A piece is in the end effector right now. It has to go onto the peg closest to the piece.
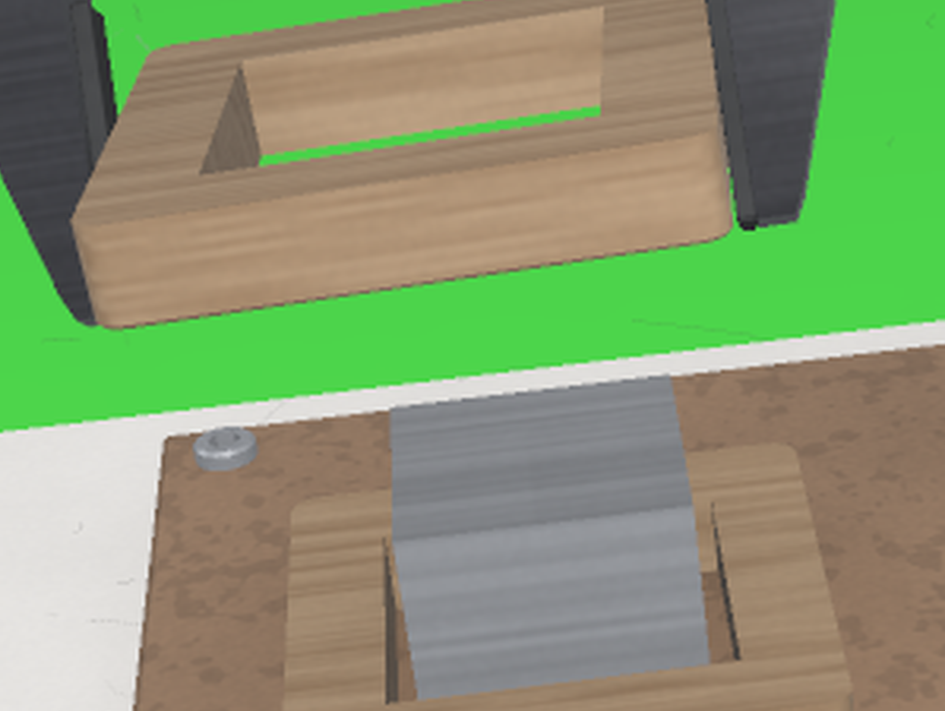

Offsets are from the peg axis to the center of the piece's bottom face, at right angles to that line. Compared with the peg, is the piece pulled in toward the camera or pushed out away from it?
Pulled in
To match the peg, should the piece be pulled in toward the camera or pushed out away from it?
Pushed out
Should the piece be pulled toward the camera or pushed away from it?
pushed
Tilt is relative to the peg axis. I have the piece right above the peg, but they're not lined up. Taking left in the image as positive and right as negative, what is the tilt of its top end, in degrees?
3°
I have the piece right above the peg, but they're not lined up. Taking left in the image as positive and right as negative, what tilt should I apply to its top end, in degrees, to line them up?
-3°
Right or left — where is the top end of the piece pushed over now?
It is pushed over to the left.
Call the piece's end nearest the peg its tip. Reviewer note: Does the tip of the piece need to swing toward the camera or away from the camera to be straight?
The tip needs to swing 5° away from the camera.
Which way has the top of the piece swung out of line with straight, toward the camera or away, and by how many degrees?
Away from the camera, 5°
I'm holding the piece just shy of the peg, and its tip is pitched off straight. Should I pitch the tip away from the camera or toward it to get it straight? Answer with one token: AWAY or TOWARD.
AWAY
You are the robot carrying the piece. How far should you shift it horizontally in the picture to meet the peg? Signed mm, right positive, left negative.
+4 mm
